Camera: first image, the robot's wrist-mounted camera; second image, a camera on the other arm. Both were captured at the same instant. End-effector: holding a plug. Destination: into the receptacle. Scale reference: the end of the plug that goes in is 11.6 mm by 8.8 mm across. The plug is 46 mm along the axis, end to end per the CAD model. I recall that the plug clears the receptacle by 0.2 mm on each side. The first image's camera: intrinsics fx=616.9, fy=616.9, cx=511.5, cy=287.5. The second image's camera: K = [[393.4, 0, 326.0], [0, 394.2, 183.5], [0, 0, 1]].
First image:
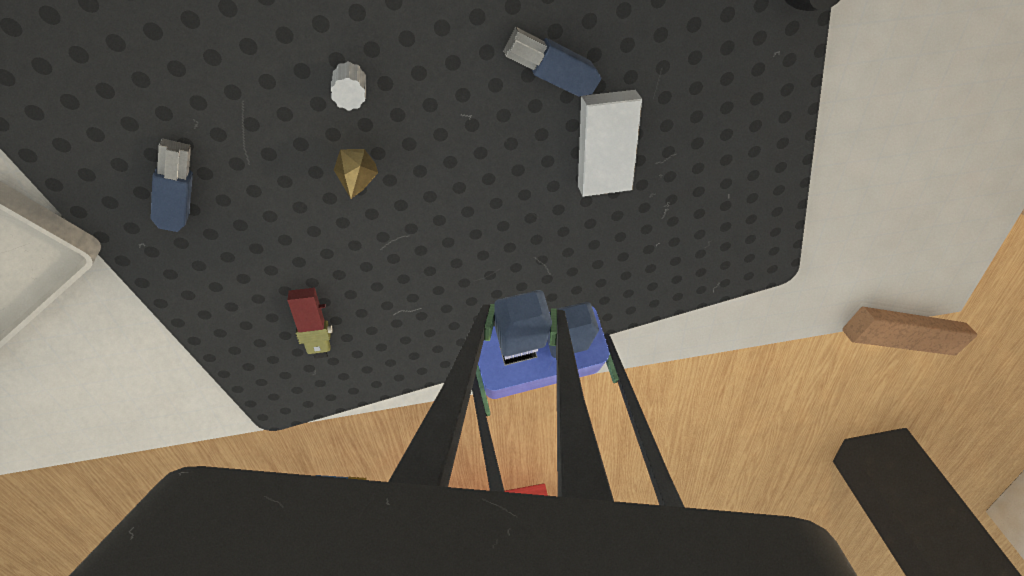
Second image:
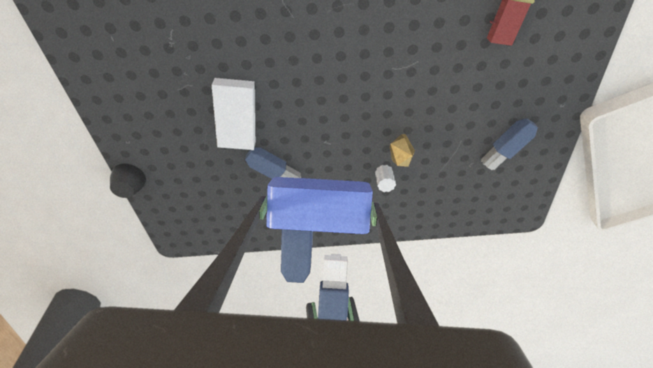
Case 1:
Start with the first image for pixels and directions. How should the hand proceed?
Shift the plug 2 mm toward the top of the picture. Then push it straight in.
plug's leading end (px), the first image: x=519, y=346
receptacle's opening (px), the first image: x=518, y=351
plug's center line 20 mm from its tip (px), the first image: x=520, y=331
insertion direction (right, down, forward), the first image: [-0.02, 0.33, 0.94]
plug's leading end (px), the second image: x=336, y=257
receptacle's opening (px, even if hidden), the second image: x=336, y=224
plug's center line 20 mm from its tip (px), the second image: x=333, y=294
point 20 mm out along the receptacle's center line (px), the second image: x=334, y=262
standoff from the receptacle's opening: 17 mm
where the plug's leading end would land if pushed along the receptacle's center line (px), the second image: x=338, y=225
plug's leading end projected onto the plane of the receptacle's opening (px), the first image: x=517, y=357

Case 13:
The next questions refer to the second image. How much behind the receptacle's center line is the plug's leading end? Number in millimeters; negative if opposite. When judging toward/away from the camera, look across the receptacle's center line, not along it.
-2

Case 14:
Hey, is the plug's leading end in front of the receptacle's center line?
yes
